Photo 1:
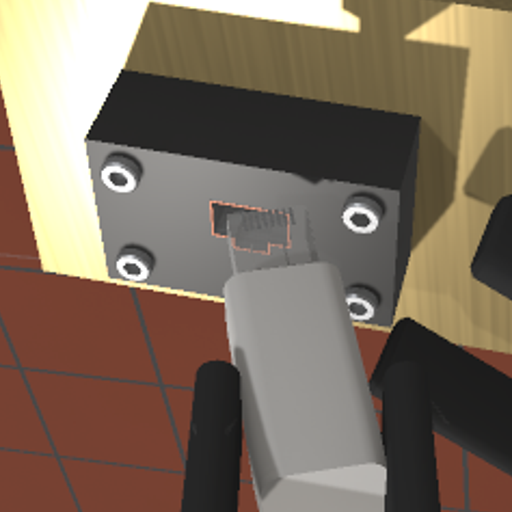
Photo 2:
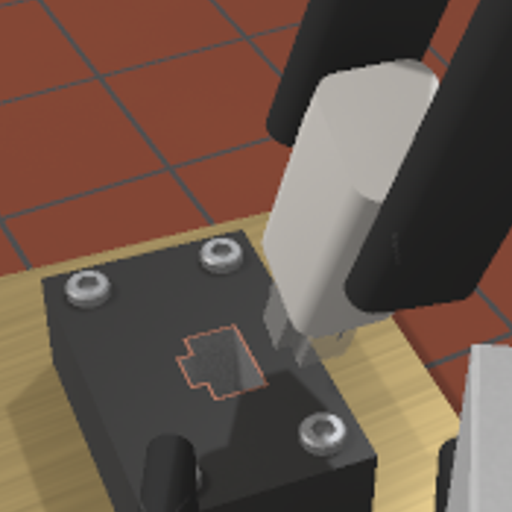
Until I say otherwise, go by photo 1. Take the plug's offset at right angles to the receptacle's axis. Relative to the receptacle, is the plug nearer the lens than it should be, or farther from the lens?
Nearer
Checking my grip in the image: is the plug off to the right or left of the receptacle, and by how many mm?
Right, 2.3 mm
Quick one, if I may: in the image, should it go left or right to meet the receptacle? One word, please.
left
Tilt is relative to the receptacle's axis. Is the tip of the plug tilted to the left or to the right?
The tip is tilted to the left.
